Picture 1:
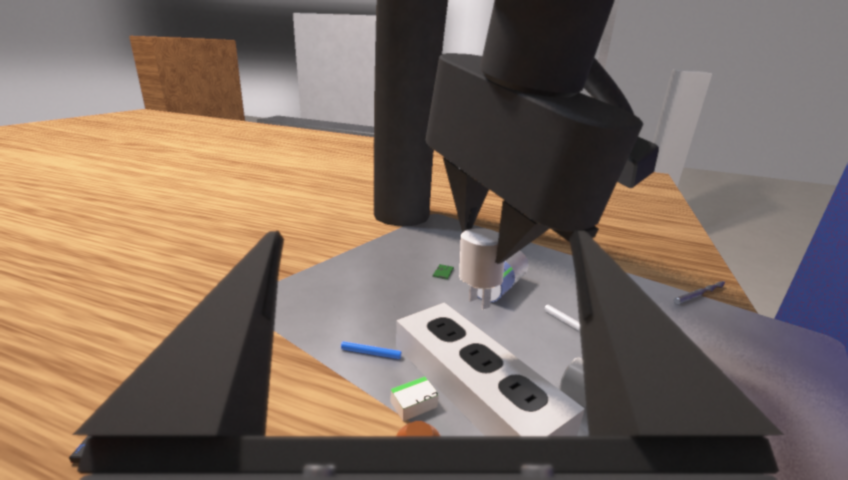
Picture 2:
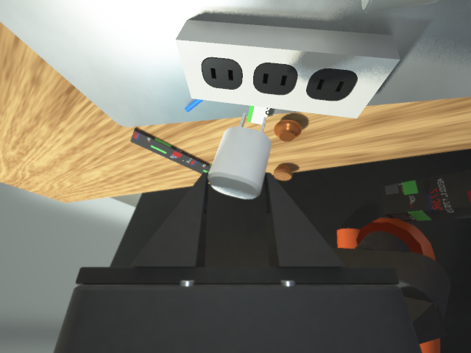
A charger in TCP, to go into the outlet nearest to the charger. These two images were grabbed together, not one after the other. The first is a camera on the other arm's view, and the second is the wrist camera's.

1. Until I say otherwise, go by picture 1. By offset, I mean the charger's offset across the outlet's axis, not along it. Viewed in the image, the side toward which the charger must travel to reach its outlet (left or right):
Right

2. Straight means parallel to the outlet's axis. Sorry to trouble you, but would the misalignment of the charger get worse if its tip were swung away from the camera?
No

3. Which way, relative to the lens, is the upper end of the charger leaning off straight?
Away from the lens

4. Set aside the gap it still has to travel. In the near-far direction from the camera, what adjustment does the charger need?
Move it nearer the camera.

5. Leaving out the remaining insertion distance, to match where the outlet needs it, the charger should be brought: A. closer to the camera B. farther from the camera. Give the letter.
A

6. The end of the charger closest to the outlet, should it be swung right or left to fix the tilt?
It should be swung left.
